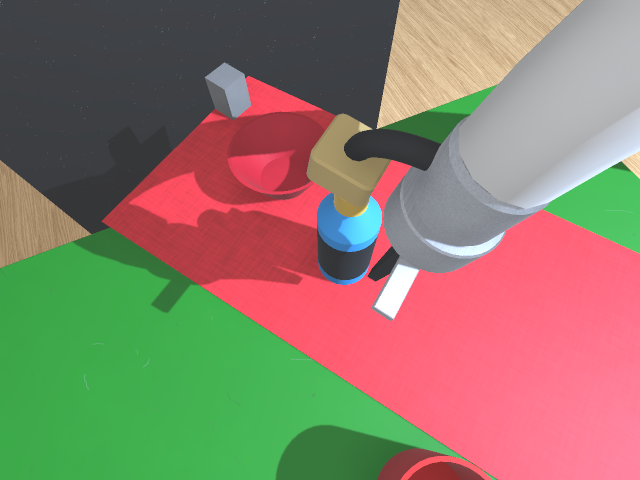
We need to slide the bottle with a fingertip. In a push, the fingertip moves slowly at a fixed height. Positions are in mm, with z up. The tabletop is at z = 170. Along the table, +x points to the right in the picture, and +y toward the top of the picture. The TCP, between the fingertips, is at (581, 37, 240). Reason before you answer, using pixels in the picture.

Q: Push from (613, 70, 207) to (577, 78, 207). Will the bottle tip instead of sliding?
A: Center of mass: (346, 236)
Path: (398, 256) to (362, 249)
The push is 37 mm up, and the edge of the base is 28 mm past the center of mass.
Tipping takes table friction over about 0.8, and most tables have less.
Answer: No.
